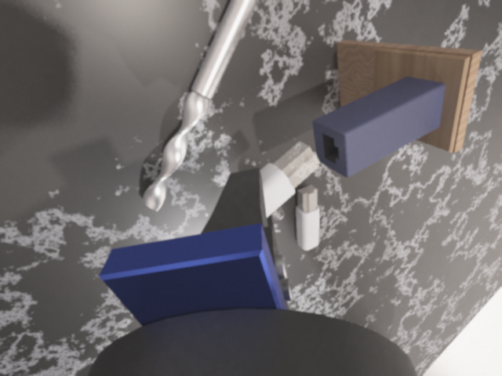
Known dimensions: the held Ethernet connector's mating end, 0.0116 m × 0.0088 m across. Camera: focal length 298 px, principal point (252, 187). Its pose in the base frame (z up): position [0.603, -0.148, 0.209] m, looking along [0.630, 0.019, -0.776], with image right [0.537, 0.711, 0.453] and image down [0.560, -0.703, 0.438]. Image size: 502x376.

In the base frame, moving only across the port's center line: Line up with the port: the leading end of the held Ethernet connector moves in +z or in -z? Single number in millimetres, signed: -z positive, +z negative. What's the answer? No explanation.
-2.9

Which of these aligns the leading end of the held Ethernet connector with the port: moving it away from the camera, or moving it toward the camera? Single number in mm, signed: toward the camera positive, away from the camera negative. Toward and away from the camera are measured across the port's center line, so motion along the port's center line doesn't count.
2.3

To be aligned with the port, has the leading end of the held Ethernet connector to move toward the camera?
Yes

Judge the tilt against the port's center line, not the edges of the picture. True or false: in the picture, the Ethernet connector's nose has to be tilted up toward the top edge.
False

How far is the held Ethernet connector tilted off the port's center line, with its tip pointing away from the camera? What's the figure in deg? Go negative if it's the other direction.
-9

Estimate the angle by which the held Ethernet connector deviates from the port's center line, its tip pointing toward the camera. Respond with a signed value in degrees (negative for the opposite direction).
9

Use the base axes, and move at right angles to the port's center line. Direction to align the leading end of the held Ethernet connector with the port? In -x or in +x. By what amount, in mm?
+x, 0.2 mm

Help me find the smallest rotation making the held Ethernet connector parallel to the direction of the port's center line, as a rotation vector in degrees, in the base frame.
[1, 0, -17]

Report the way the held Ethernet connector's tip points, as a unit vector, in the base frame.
[0.10, 1.00, -0.01]

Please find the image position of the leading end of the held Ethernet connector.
(309, 153)

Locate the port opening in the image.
(329, 149)

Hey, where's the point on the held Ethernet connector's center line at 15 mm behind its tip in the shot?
(282, 177)

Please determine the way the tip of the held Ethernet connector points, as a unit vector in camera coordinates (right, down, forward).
[0.75, -0.65, 0.09]

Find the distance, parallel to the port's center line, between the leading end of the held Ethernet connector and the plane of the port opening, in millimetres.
7.5 mm

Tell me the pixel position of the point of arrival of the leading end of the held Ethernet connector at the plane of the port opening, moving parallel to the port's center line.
(324, 146)

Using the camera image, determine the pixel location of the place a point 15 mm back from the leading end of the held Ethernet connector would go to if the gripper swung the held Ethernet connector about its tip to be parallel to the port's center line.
(279, 169)
